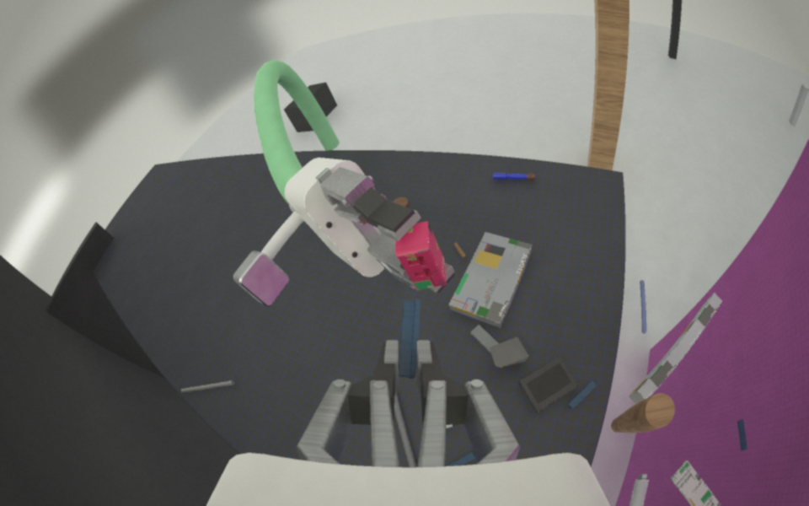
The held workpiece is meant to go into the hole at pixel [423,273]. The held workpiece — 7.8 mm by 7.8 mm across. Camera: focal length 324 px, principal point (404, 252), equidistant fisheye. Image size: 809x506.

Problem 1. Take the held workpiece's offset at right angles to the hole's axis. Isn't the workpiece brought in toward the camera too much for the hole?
Yes
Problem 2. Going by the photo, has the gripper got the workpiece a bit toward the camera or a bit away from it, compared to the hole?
A bit toward the camera, 5 mm.
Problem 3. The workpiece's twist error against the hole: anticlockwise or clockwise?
The twist error is clockwise.
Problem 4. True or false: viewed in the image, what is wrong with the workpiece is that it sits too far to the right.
False
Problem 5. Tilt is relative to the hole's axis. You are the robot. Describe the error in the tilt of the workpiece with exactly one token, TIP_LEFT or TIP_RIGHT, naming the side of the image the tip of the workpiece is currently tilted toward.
TIP_RIGHT
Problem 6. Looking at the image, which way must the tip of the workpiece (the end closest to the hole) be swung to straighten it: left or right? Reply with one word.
left
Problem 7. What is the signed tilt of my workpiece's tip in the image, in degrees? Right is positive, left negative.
4°
